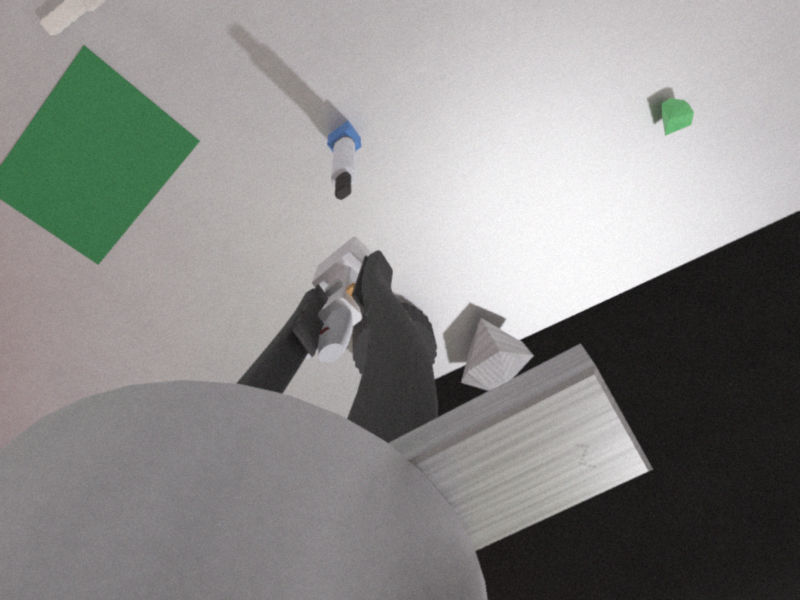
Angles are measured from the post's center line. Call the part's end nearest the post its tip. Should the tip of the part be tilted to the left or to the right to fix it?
The tip should be tilted to the left.
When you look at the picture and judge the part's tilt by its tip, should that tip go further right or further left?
The tip should go further left.
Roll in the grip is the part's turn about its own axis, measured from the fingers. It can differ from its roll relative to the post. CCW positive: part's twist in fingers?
+10°
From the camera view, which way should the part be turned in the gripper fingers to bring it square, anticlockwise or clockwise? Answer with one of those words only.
clockwise
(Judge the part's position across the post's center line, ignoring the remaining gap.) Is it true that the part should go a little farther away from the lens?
No
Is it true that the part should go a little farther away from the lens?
No
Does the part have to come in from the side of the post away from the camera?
Yes
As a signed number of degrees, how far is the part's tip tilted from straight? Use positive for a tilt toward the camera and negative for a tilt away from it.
+3°
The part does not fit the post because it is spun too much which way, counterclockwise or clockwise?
counterclockwise
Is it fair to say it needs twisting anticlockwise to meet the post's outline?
No
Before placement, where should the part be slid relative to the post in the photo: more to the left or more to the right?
It should be slid more to the left.
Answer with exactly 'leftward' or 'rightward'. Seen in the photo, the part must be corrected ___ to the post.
leftward
